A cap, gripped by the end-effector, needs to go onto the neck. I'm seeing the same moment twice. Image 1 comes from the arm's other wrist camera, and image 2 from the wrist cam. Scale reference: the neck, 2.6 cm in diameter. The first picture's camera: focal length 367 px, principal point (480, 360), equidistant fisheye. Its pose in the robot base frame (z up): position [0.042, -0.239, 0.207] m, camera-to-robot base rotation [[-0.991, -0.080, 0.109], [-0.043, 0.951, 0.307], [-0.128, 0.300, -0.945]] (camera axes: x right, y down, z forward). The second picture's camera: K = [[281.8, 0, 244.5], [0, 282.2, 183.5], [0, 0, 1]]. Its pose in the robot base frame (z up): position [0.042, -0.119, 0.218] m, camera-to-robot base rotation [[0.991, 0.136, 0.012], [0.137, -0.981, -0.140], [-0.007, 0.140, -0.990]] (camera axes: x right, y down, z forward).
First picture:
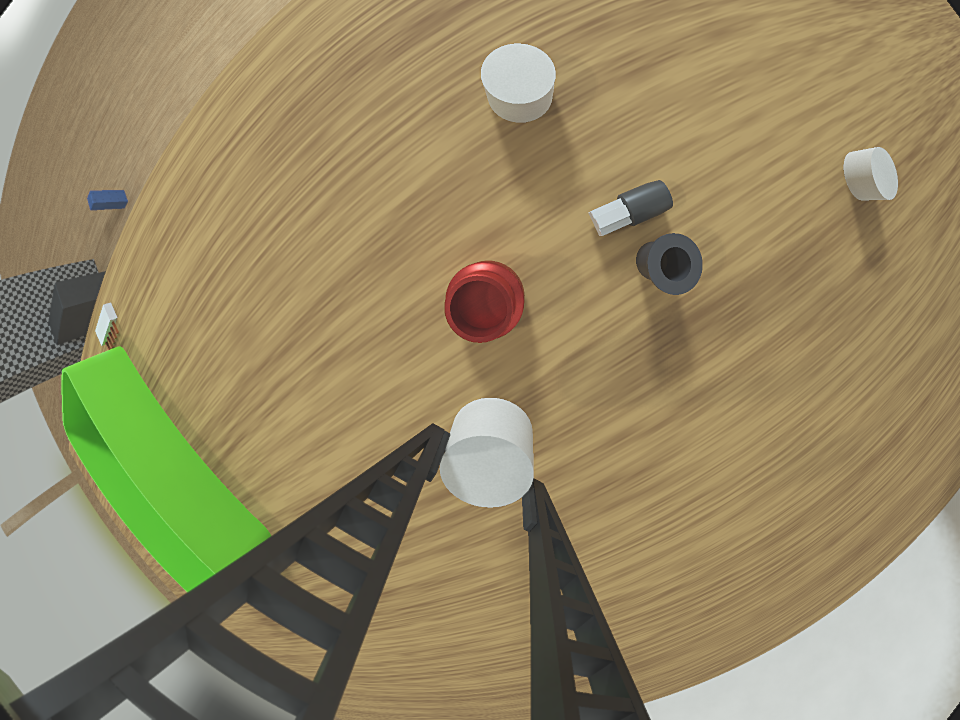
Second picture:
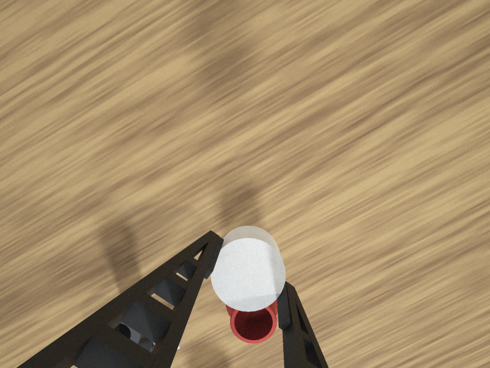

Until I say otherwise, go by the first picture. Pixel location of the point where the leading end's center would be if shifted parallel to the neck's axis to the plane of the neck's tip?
(495, 416)

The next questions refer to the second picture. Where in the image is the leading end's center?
(248, 256)

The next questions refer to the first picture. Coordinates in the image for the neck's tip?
(478, 309)

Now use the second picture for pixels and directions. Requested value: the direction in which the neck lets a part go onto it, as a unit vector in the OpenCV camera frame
[0.01, -0.14, 0.99]

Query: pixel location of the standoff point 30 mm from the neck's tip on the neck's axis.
(255, 364)

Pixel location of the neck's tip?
(253, 322)

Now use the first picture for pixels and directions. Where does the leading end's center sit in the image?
(492, 432)

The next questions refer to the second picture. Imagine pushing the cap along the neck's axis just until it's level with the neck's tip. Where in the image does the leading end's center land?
(248, 246)

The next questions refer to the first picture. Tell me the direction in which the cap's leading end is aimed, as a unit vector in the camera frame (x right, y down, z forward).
[0.11, -0.38, 0.92]

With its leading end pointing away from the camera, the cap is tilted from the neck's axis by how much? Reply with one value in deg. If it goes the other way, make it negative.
-4.1

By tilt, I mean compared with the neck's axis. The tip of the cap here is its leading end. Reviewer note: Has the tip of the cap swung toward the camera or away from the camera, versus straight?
The tip has swung 4.1° toward the camera.

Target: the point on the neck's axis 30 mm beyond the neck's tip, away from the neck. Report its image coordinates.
(464, 326)

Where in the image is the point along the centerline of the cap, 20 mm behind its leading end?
(487, 466)

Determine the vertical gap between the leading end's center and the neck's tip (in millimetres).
13 mm

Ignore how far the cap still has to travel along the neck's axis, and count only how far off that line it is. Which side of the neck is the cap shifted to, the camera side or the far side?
The far side, 39 mm.

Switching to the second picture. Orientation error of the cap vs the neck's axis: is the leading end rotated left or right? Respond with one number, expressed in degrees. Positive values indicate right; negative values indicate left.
+0.5
